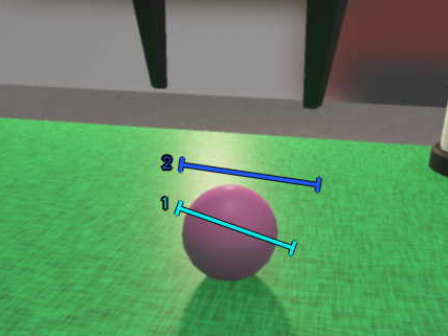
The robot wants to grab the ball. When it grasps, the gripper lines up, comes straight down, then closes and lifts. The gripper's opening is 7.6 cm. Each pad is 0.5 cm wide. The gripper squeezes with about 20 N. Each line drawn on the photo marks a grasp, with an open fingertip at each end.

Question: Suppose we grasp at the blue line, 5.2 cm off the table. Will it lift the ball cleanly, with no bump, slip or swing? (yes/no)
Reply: no
